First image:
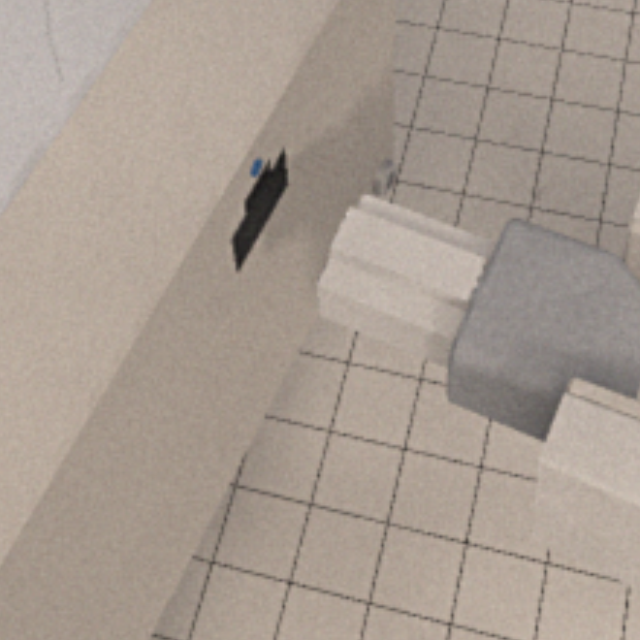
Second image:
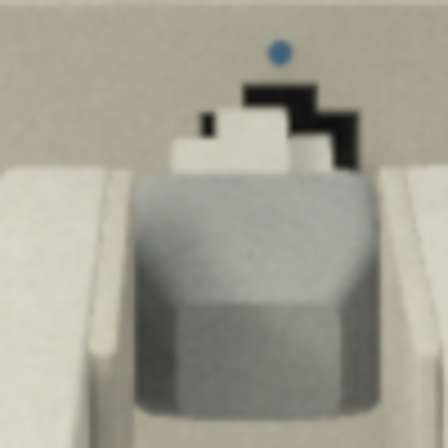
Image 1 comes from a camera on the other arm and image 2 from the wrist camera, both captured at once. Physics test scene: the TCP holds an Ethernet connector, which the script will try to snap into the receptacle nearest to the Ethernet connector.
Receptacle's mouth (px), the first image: (260, 210)
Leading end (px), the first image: (340, 253)
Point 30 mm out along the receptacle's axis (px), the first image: (526, 314)
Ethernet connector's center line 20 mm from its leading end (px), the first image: (524, 326)
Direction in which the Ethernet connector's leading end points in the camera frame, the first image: [-0.90, -0.32, 0.30]
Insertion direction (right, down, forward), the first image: [-0.90, -0.32, 0.29]
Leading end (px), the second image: (251, 179)
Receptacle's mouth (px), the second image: (280, 157)
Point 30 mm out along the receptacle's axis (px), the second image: (290, 313)
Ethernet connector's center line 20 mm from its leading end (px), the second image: (255, 286)
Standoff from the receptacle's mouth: 10.5 mm
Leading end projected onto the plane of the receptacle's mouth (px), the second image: (249, 131)
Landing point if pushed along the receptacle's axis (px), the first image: (249, 217)
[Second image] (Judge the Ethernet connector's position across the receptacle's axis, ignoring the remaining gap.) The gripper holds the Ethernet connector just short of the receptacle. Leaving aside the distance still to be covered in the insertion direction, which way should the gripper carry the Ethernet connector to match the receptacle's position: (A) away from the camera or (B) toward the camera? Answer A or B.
A
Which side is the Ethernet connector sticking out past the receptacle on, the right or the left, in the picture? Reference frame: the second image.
left
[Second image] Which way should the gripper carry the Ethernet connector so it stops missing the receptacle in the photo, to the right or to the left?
It should carry it to the right.
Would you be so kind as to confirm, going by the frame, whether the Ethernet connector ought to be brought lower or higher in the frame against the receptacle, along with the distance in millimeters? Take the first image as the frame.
Higher, 1.2 mm
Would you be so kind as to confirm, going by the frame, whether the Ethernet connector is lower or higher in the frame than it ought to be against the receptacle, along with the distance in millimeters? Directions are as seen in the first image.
Lower, 1.2 mm
